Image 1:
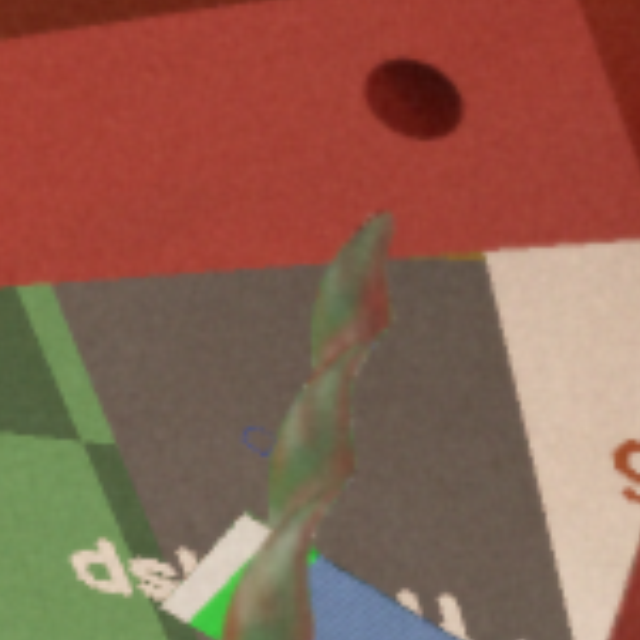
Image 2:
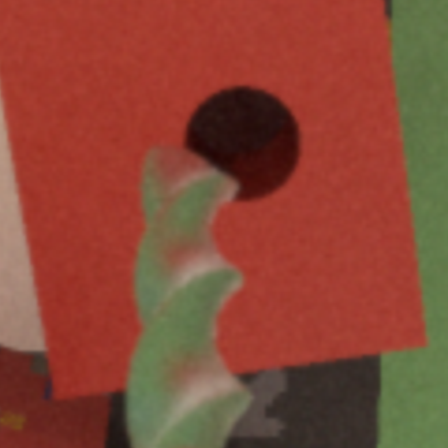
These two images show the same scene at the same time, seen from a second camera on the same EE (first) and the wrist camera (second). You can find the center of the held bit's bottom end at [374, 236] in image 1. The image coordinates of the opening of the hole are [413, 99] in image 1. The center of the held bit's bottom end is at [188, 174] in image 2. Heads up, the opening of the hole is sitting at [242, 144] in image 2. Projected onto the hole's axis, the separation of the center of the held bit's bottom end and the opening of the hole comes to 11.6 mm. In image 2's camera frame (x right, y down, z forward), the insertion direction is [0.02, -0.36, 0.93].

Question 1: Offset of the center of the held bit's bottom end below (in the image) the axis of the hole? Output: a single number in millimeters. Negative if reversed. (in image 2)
-0.1
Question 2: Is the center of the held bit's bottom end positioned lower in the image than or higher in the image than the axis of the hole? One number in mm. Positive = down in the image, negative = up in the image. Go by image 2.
-0.1
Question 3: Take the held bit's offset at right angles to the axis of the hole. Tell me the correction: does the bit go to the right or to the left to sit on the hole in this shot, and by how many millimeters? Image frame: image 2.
To the right, 3.5 millimeters
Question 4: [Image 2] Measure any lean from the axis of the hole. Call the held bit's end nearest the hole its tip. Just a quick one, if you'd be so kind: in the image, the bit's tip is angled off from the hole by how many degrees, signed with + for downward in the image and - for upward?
-8°
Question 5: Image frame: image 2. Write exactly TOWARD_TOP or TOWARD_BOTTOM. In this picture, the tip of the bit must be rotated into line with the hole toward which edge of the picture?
TOWARD_BOTTOM
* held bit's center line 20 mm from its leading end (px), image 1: [321, 436]
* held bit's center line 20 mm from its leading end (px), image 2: [188, 303]
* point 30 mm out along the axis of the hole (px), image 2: [256, 244]
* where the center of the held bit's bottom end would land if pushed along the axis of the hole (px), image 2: [189, 141]
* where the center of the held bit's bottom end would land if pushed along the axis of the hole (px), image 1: [421, 136]
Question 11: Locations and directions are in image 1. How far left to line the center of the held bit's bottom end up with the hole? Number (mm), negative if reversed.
1.7
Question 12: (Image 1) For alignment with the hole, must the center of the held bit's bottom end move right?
no
